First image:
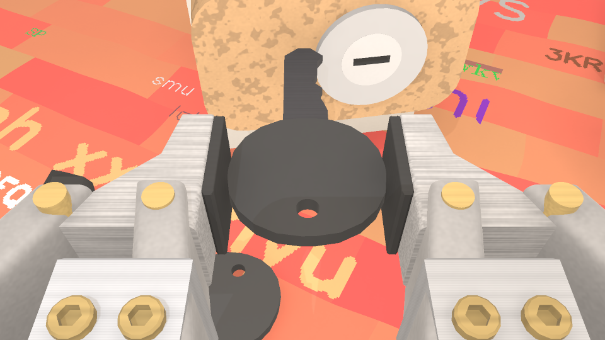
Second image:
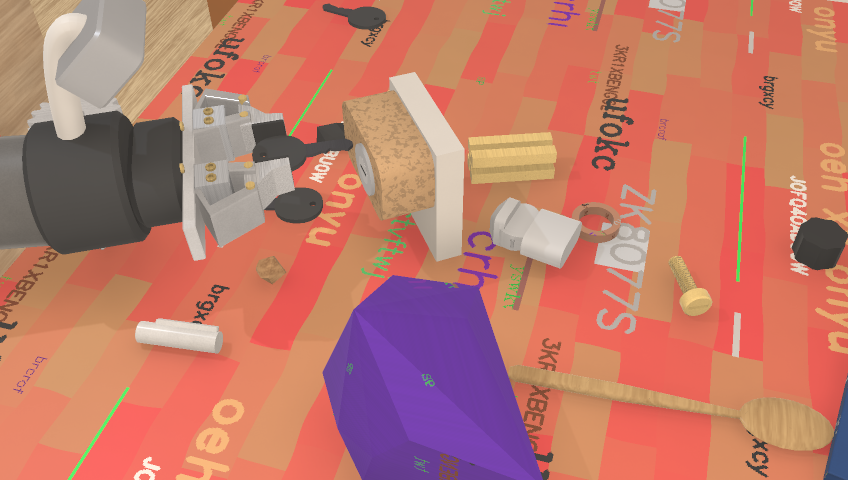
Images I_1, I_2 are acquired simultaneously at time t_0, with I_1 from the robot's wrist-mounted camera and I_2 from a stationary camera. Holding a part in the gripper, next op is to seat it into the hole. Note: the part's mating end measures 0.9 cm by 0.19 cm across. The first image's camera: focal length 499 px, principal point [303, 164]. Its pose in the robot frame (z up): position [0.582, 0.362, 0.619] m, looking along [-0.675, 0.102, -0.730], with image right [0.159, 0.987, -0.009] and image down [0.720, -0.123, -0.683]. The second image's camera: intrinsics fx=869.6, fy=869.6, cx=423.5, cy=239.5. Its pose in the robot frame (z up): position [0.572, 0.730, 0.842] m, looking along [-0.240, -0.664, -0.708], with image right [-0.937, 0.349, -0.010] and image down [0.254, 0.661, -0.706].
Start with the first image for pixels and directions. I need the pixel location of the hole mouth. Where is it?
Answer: [371, 60]
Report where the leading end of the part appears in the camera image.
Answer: [304, 51]
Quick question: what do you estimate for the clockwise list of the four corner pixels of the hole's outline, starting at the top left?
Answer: [353, 58], [390, 55], [389, 62], [353, 66]
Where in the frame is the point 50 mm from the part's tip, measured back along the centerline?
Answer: [308, 227]
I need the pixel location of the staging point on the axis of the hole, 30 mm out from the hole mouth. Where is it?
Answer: [409, 146]
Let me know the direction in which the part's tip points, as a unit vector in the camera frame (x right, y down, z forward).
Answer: [-0.01, -0.73, 0.68]
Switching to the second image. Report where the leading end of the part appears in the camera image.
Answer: [352, 144]
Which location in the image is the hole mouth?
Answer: [363, 170]
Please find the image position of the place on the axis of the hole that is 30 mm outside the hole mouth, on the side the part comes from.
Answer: [307, 183]
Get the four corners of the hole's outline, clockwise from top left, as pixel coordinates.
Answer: [360, 163], [365, 173], [366, 176], [360, 166]
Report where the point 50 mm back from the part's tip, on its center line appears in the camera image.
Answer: [257, 157]
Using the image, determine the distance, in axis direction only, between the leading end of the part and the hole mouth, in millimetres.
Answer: 0 mm
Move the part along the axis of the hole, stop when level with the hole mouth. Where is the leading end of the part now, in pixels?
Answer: [353, 144]
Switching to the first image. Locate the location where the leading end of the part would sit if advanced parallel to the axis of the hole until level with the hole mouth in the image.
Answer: [303, 50]
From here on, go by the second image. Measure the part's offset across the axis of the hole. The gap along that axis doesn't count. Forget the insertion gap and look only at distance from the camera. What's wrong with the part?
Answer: Too far from the camera.
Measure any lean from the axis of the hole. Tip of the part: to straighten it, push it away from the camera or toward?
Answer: Away
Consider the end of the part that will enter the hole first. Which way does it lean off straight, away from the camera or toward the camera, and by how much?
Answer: Toward the camera, 6.6°
